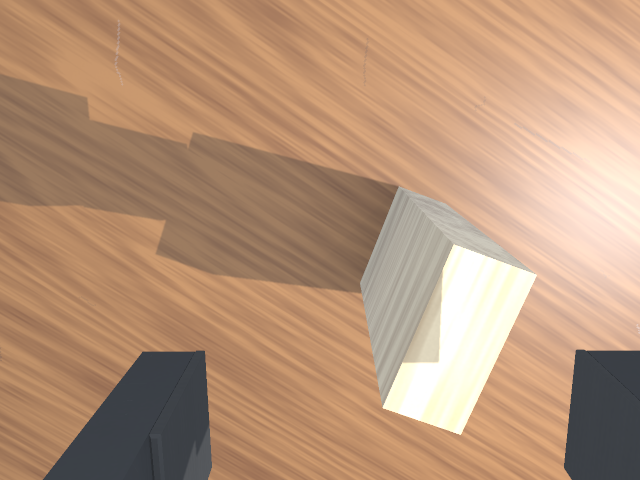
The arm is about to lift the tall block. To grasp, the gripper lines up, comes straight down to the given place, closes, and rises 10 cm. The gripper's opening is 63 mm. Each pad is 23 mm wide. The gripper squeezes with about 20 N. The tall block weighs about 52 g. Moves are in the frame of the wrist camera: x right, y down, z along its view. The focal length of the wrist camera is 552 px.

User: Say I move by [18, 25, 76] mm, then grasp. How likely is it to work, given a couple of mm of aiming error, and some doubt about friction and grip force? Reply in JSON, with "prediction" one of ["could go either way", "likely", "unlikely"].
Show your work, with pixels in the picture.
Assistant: Open fingertips: [314, 414] and [515, 414]
Their height above the table: 62 mm
Way in: clear.
Between the pads: nothing. They close 5 mm to the side of it.
Answer: {"prediction": "unlikely"}
